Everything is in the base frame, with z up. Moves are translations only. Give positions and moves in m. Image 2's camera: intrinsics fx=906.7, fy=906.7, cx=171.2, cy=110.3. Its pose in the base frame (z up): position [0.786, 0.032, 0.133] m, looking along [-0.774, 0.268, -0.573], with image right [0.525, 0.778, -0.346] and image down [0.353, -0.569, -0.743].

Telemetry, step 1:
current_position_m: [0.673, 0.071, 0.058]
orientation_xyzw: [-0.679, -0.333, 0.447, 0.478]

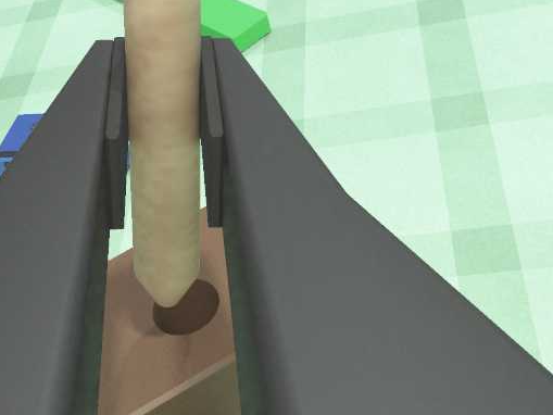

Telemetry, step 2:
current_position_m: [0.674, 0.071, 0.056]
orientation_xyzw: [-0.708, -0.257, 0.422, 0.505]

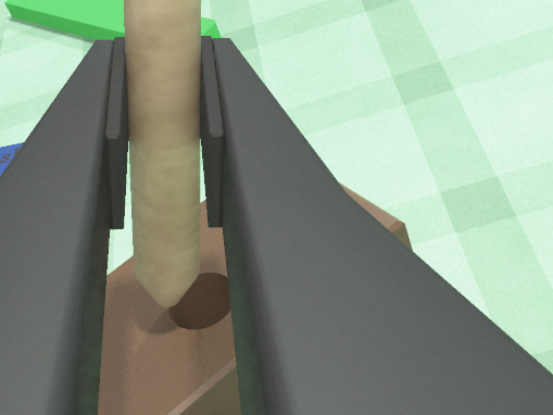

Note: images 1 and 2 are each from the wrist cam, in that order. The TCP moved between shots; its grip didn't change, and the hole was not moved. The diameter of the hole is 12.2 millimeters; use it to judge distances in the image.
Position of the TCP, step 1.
[0.673, 0.071, 0.058]
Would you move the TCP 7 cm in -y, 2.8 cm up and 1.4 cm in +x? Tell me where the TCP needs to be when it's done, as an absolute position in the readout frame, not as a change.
[0.688, 0.001, 0.084]
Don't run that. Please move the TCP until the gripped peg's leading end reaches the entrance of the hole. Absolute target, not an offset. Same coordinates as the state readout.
[0.677, 0.076, 0.054]
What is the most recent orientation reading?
[-0.708, -0.257, 0.422, 0.505]
